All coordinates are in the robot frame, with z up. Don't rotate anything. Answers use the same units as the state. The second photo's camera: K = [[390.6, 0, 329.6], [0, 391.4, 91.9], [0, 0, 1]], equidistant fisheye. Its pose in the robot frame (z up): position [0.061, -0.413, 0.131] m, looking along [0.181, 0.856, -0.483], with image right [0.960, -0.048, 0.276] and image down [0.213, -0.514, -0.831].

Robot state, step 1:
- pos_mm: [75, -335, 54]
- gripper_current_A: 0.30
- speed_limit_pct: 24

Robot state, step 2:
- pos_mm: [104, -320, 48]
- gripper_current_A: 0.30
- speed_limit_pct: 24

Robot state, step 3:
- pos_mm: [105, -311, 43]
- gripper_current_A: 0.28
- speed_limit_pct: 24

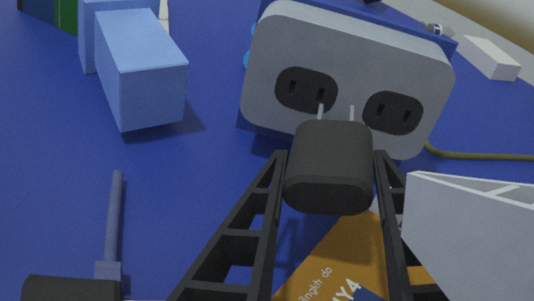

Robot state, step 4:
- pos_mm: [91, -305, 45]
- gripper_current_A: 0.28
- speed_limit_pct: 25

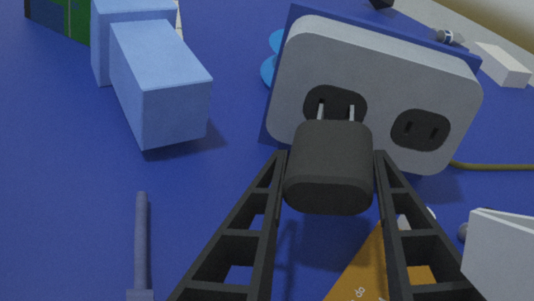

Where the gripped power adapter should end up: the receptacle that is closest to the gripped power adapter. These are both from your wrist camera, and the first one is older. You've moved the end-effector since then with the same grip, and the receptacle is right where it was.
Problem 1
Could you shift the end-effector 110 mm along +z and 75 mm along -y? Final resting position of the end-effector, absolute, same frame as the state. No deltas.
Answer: [91, -380, 155]
